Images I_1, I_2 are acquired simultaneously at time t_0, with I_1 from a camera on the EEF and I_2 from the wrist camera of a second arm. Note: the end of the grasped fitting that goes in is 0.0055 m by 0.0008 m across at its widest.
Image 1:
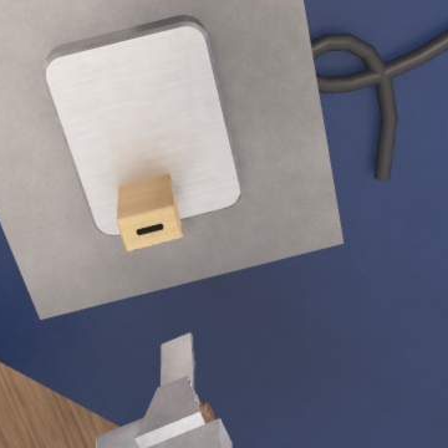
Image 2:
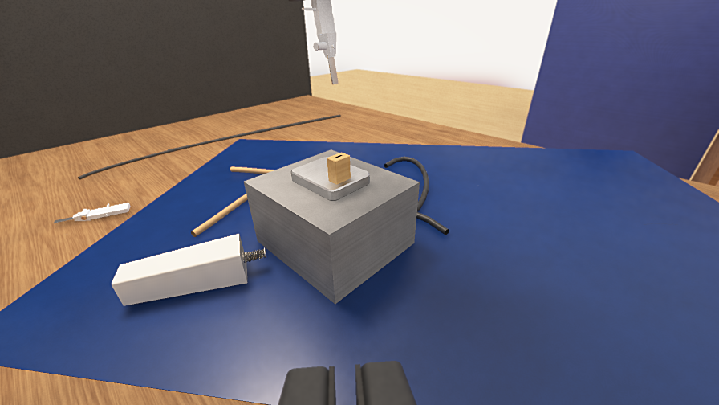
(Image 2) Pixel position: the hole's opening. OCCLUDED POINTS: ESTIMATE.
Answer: (338, 156)

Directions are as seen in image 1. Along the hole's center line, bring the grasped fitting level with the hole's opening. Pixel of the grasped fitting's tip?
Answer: (164, 209)

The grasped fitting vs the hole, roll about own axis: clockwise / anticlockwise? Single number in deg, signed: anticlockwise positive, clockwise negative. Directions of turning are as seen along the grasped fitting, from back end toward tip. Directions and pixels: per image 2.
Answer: 9.2

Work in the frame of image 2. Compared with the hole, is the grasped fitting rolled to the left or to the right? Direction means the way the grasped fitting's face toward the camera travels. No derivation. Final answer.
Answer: Right

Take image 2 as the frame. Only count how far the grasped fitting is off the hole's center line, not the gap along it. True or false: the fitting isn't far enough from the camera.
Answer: False

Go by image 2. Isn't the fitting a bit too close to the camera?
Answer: No

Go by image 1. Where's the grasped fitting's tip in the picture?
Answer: (176, 340)

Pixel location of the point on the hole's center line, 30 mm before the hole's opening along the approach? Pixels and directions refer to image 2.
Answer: (335, 112)

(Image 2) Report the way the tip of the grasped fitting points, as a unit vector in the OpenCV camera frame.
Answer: [0.15, 0.91, 0.40]

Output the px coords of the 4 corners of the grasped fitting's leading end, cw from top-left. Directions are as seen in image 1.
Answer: (160, 344), (191, 332), (192, 336), (162, 348)

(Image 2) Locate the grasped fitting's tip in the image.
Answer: (335, 84)

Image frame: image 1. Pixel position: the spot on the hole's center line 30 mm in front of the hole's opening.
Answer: (154, 308)

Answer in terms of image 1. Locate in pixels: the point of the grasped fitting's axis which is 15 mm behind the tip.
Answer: (178, 392)

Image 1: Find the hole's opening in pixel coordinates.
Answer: (150, 229)

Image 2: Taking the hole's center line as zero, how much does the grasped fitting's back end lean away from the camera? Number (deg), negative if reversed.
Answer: 7.6

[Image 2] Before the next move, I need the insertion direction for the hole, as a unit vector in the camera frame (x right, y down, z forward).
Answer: [0.02, 0.86, 0.51]

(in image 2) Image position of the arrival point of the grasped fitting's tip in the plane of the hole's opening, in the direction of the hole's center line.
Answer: (339, 153)

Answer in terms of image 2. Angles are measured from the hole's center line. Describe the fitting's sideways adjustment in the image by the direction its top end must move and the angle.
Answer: Right, 7.1°

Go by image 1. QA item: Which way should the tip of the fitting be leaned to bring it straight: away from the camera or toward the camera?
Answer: The tip should be leaned 10.1° toward the camera.
